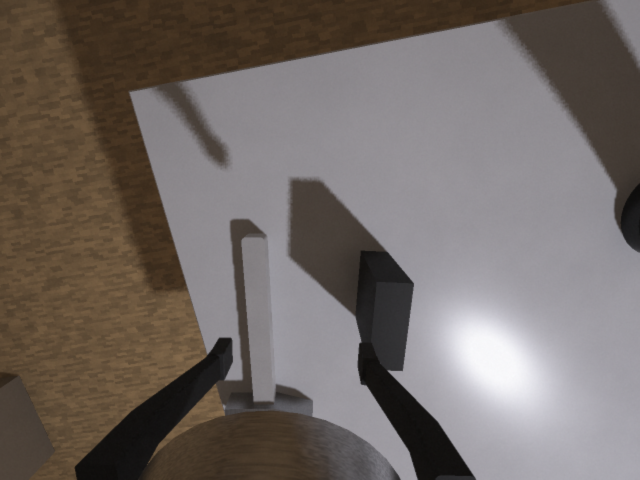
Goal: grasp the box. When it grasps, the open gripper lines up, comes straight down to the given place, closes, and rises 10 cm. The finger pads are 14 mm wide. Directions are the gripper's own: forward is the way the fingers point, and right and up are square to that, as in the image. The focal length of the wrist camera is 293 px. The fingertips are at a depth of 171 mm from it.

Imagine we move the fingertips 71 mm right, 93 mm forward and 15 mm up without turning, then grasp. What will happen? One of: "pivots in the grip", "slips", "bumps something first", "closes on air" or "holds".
holds
